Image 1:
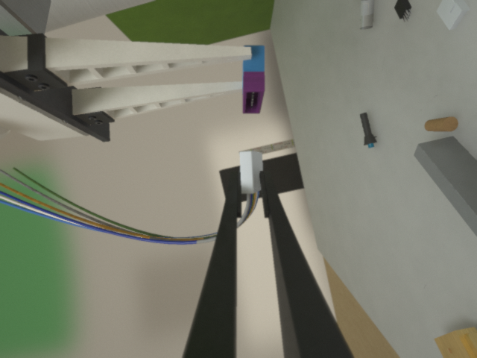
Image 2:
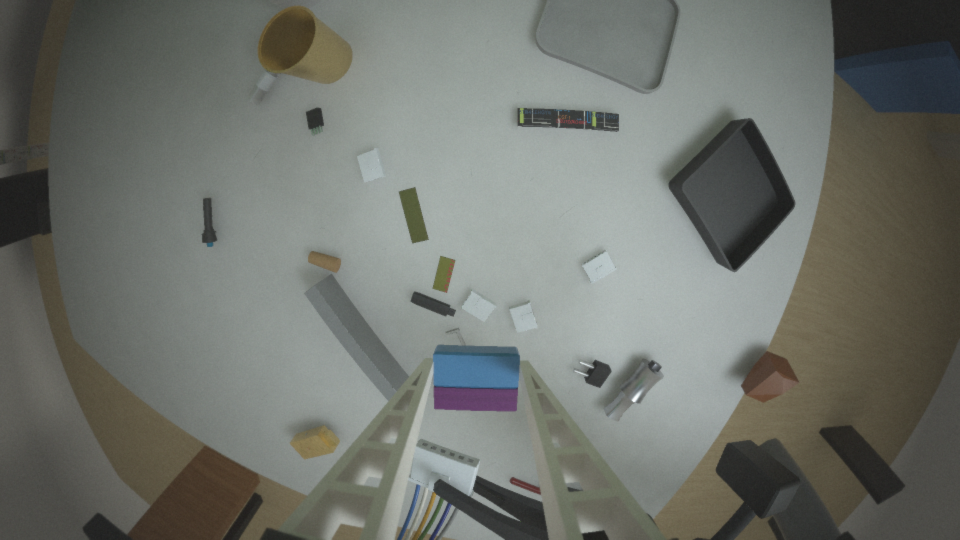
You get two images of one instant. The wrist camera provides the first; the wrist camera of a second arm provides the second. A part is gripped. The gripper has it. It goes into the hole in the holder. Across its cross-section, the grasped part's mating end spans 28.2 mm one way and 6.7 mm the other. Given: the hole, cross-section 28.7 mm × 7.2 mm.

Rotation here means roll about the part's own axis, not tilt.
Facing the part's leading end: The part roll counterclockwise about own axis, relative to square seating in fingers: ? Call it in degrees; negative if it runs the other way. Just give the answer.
-16
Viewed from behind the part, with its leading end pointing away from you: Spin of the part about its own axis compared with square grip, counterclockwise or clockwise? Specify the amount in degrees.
16° counterclockwise
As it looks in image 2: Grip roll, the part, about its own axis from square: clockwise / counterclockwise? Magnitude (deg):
16° clockwise
